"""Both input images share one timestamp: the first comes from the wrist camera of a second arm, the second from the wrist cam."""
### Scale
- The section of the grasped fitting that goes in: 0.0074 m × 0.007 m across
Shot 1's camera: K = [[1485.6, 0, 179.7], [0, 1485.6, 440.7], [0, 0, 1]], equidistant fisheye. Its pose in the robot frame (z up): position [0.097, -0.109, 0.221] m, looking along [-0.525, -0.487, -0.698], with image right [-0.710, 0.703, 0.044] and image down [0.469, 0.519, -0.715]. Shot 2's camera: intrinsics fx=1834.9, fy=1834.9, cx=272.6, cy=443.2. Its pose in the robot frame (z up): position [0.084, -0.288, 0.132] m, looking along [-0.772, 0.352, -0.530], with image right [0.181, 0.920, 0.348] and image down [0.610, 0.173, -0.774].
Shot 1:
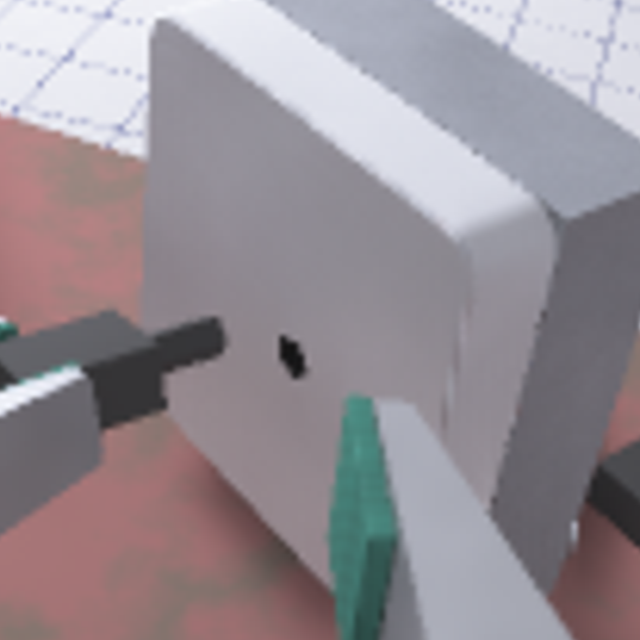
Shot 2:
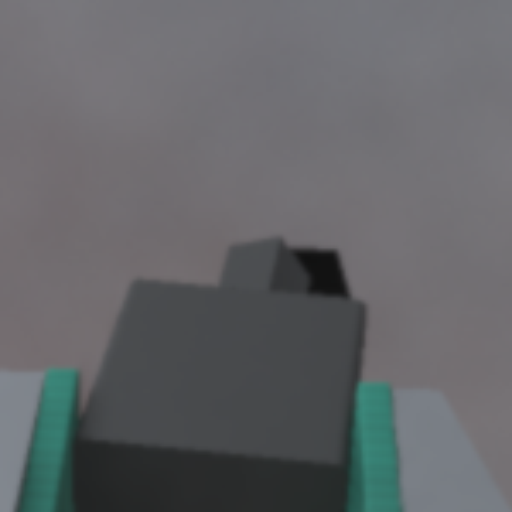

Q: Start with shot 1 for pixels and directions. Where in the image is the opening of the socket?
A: x=292, y=358

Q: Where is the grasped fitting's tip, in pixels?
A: x=217, y=333

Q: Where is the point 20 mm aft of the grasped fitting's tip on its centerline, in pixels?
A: x=110, y=367

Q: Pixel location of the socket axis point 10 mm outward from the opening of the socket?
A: x=245, y=377

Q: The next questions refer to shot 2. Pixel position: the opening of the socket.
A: x=306, y=282

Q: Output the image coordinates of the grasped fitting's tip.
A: x=265, y=271

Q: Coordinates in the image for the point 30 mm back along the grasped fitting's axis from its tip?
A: x=220, y=462

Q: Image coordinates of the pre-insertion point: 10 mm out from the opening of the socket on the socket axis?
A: x=308, y=338

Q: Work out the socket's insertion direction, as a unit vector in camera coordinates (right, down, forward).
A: [0.00, -0.56, 0.83]

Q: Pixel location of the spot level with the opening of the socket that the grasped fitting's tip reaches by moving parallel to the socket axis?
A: x=265, y=208

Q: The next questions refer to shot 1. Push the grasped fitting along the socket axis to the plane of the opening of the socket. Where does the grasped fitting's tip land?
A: x=274, y=311

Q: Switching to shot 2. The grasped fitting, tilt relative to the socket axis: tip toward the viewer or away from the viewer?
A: Away

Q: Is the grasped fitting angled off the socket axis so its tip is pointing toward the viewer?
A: No

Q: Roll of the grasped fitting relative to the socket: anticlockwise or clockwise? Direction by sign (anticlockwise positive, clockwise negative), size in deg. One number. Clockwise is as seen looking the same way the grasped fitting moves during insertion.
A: 17.5

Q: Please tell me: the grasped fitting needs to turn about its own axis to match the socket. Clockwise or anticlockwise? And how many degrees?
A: Clockwise, 17.5 degrees

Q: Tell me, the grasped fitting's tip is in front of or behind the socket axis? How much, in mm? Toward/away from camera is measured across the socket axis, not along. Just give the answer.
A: In front, 7.8 mm

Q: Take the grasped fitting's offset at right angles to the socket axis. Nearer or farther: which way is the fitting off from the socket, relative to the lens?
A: Nearer

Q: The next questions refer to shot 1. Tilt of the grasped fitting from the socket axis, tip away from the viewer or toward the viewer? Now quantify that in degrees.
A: Toward, 4.4 degrees

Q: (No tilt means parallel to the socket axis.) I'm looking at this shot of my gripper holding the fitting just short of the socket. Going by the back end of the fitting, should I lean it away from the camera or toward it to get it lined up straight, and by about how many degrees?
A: Toward the camera, 4.4°

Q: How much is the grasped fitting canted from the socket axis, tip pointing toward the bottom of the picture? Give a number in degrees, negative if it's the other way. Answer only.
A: 4.2
